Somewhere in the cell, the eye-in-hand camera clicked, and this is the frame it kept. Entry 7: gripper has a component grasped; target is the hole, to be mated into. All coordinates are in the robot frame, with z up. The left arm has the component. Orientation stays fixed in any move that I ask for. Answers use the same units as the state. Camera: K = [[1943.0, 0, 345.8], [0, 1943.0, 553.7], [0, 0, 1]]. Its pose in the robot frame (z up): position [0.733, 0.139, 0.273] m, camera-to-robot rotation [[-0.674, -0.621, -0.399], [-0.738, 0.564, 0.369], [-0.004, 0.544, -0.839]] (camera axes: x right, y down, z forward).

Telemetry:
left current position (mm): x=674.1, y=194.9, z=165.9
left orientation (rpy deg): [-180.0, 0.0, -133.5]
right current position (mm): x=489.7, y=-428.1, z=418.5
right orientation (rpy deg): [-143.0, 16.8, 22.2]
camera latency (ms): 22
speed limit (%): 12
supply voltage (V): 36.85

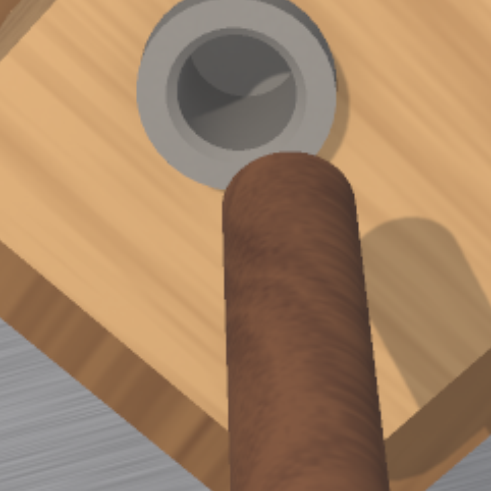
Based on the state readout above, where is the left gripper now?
x=674.1, y=194.9, z=165.9
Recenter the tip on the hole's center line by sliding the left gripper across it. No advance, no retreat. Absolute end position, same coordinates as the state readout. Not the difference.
x=678.5, y=199.4, z=165.9
